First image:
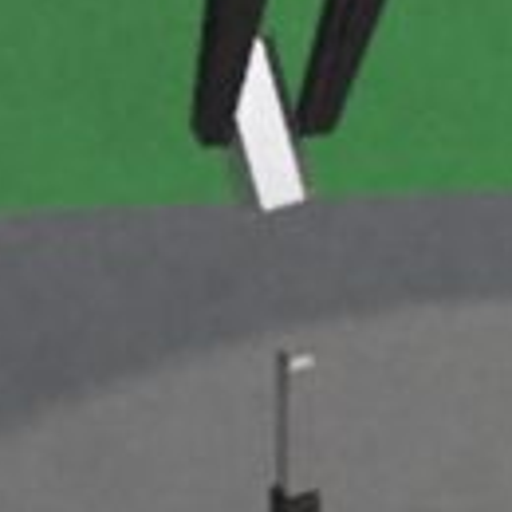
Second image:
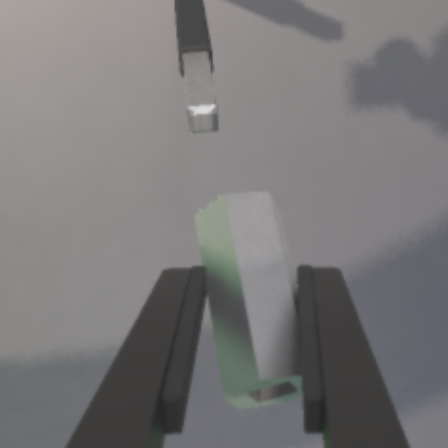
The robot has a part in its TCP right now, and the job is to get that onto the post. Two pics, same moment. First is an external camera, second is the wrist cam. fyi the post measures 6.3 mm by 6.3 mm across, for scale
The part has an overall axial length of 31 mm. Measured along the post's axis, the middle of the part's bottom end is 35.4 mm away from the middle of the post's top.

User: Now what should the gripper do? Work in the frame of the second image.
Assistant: Tilt the part's rear end 2 degrees to the left and 28 degrees toward the viewer, pivoting on its leading end. Roll it 18 degrees clockwise, as seen from its rear end. Move the part 3.9 mm to the left. Then slide it straight on.
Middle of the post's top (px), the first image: (295, 352)
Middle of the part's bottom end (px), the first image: (277, 202)
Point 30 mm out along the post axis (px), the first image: (296, 221)
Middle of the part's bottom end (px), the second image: (237, 211)
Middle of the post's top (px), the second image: (203, 121)
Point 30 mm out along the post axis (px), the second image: (212, 197)
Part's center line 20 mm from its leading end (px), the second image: (259, 322)
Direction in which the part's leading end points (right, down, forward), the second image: [-0.20, -0.82, 0.54]
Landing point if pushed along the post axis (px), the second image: (222, 119)
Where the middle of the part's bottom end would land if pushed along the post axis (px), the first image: (277, 358)
